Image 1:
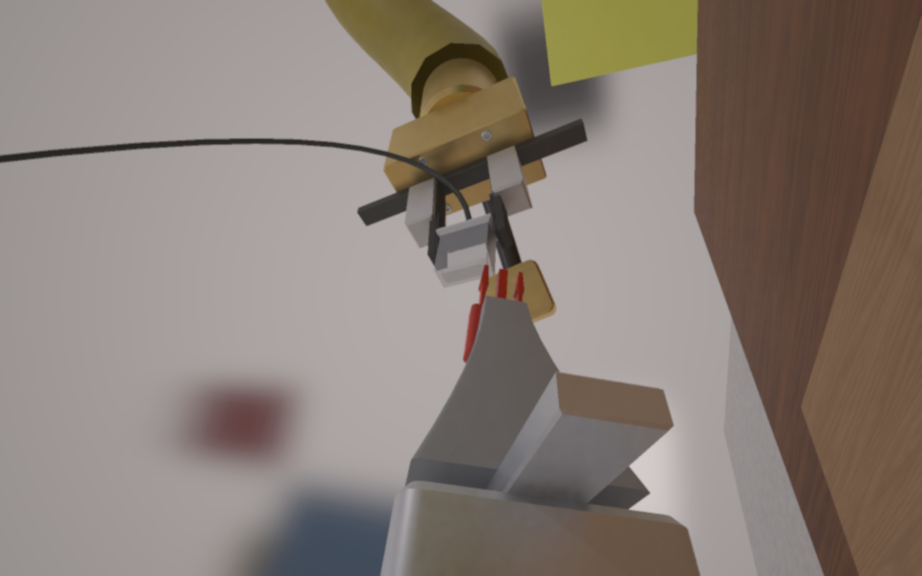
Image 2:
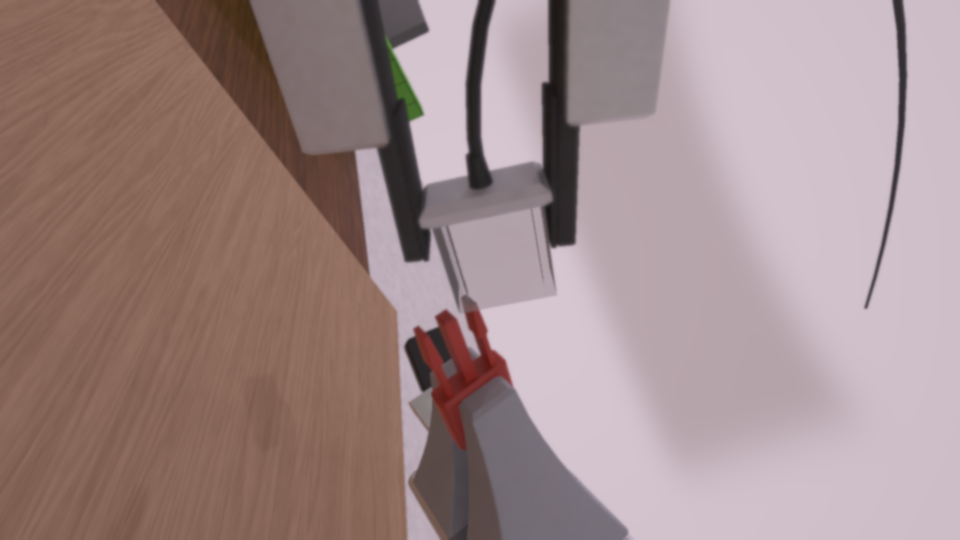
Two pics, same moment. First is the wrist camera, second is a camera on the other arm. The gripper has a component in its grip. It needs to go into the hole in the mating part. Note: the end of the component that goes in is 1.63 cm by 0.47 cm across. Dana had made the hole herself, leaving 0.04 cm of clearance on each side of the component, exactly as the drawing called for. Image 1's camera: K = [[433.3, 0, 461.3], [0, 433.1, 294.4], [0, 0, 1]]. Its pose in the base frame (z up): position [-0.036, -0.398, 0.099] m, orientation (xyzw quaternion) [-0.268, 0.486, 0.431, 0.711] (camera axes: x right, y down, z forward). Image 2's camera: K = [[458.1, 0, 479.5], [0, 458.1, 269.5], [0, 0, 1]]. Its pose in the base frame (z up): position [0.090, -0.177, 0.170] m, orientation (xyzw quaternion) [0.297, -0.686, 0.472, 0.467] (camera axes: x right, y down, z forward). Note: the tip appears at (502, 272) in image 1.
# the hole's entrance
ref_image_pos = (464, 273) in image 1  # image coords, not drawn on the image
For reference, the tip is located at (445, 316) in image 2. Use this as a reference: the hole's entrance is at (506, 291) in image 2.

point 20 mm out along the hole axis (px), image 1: (459, 312)
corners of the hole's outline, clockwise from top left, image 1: (440, 274), (482, 263), (487, 273), (446, 283)
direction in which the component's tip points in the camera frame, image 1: [0.11, -0.69, 0.72]
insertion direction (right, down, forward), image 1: [0.08, -0.71, 0.70]
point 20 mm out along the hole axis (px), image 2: (519, 351)
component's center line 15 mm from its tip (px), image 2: (461, 359)
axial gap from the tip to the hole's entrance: 0.7 mm
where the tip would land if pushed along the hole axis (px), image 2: (444, 313)
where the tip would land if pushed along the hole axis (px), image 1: (502, 271)
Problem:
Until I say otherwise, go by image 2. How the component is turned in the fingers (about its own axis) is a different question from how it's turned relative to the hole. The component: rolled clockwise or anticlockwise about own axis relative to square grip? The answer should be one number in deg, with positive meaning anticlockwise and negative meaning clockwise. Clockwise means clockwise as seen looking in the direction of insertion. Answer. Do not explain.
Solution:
0
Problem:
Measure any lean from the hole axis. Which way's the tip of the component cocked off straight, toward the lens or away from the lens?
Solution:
Toward
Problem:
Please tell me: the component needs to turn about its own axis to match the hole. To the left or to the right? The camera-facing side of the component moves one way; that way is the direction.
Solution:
left
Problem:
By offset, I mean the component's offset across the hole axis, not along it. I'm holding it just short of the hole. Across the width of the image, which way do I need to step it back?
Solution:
To the right.
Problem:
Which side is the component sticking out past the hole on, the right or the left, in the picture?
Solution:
left
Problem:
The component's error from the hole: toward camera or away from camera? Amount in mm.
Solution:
Toward camera, 1.4 mm.
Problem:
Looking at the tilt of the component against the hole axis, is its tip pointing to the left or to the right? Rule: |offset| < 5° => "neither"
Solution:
neither
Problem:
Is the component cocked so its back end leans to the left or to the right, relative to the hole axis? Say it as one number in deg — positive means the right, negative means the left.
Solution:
+1
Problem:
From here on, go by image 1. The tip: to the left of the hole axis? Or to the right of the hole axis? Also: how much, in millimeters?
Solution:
14.4 mm right
